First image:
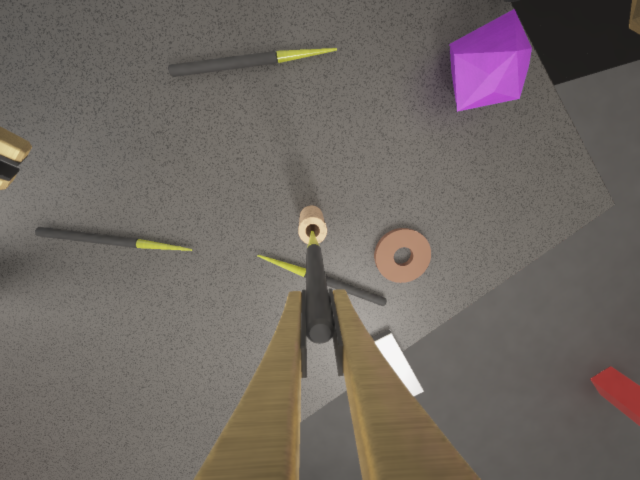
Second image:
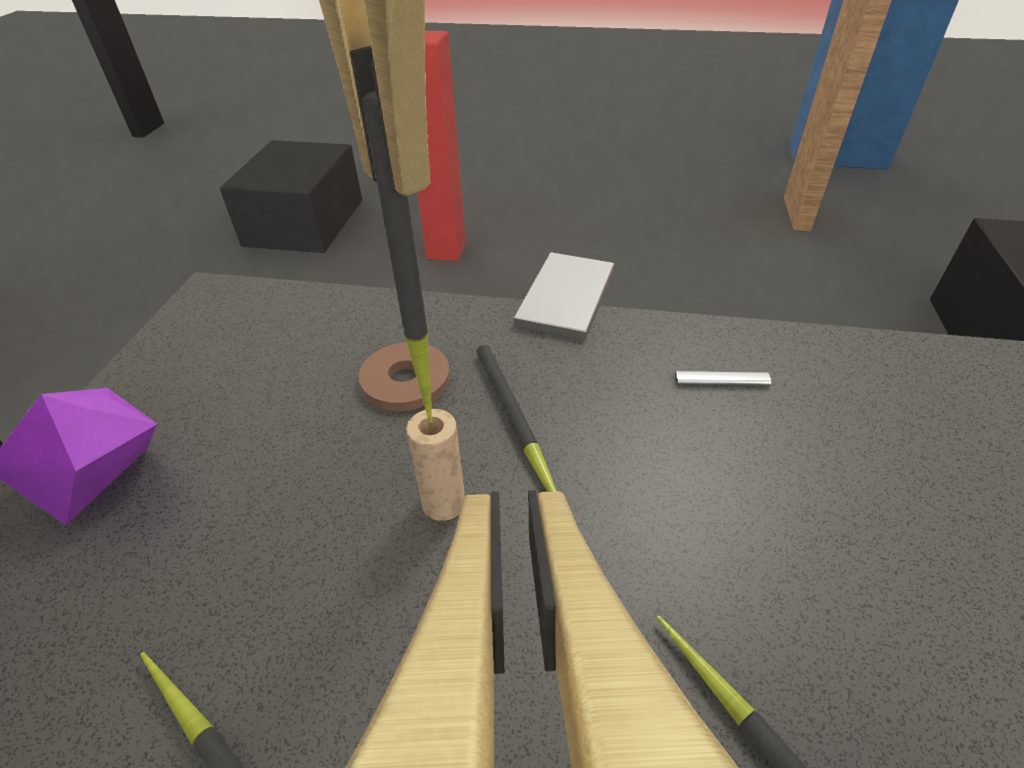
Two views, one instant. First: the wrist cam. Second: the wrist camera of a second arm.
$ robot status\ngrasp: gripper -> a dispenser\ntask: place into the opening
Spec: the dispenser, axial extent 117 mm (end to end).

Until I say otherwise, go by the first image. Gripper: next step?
It's lined up and straight, so push it straight in.
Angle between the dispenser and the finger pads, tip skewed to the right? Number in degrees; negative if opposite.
0
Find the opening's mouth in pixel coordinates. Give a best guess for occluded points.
(312, 230)
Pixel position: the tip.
(312, 231)
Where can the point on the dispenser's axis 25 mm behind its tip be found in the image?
(313, 242)
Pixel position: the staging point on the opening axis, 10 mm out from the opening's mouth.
(313, 234)
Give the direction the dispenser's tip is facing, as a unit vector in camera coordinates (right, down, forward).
[-0.04, -0.26, 0.97]
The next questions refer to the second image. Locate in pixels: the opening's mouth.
(431, 425)
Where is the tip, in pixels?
(430, 420)
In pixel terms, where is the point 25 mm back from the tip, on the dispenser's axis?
(422, 371)
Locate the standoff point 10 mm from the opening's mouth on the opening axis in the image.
(428, 407)
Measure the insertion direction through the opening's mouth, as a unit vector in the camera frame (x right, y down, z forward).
[0.01, 0.72, 0.70]
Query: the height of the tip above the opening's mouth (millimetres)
3
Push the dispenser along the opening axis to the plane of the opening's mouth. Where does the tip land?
(431, 426)
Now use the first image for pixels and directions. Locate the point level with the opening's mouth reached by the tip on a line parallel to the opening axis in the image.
(312, 230)
